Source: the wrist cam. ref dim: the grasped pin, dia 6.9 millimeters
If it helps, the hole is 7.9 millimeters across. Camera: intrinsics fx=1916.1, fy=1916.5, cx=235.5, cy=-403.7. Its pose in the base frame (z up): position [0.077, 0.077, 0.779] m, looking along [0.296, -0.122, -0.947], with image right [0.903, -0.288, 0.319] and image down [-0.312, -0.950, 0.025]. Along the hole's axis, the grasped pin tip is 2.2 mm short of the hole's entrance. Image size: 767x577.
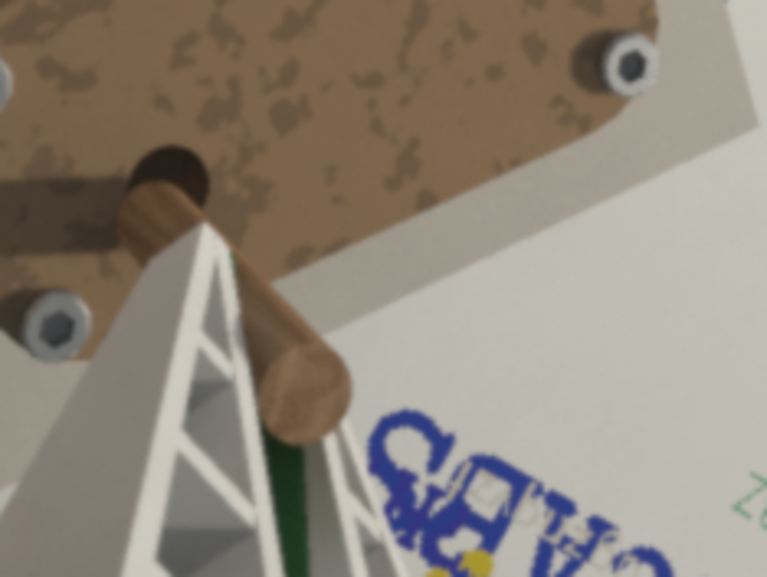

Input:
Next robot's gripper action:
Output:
Swing the grasped pin's tail end 2 degrees down in the image, pivoting on its tip. Shift the grasped pin 2 mm right and 2 mm up in the image. Then guide it straight in.

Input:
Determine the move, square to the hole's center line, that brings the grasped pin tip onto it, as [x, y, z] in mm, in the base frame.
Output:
[2.5, 1.3, 0.0]

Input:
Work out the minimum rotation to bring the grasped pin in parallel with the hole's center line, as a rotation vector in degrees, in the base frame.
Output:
[2, 0, 0]
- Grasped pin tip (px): (153, 220)
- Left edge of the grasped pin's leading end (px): (116, 224)
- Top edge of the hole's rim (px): (168, 145)
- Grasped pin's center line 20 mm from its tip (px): (219, 295)
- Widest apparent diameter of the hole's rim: 90 px
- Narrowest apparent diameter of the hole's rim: 79 px
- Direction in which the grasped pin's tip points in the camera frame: [-0.30, 0.01, 0.95]
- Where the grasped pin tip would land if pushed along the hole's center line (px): (146, 212)
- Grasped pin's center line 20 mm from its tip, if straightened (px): (223, 304)
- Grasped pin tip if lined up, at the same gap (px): (175, 196)
